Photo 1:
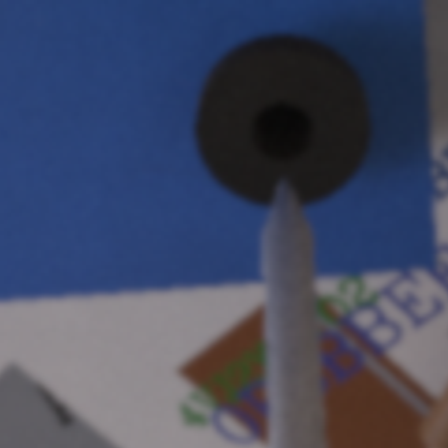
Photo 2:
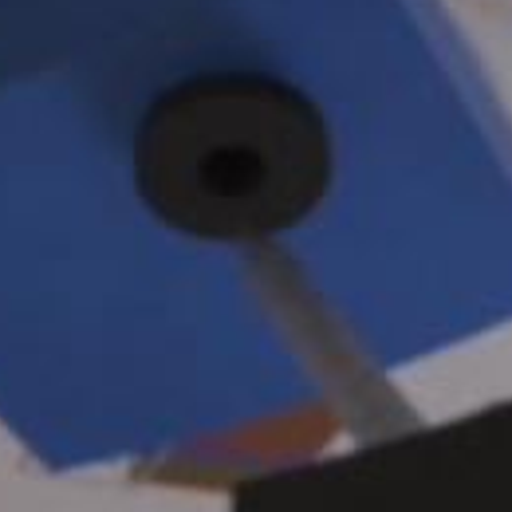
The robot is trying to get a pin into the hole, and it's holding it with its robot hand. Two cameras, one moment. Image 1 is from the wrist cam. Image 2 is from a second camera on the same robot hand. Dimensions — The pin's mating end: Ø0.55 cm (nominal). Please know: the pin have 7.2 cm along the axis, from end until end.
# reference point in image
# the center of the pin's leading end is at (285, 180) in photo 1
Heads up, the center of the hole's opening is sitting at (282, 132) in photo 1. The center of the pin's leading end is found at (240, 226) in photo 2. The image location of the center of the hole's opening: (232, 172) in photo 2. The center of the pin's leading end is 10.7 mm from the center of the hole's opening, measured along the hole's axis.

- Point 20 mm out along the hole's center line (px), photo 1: (279, 214)
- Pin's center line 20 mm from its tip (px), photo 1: (291, 321)
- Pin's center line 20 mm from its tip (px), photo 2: (309, 325)
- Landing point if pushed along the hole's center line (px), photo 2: (237, 167)
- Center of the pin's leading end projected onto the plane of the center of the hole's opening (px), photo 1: (286, 138)

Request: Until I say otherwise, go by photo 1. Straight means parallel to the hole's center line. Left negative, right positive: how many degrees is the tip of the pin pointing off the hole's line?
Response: -4°

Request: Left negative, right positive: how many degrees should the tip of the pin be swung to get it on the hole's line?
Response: 4°

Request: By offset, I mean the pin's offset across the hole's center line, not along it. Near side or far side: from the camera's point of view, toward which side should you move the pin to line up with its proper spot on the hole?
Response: Near side

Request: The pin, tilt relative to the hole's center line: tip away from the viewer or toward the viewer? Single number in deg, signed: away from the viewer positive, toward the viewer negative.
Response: -19

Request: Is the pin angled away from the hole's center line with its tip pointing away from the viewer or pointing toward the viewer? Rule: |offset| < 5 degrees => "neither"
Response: Toward

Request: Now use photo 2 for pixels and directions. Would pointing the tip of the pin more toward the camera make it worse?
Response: No

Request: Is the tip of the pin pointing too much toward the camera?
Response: No

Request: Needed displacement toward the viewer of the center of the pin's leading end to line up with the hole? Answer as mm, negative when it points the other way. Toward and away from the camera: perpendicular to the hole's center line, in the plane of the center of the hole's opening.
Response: -0.7

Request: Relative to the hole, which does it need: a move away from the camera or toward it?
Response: away
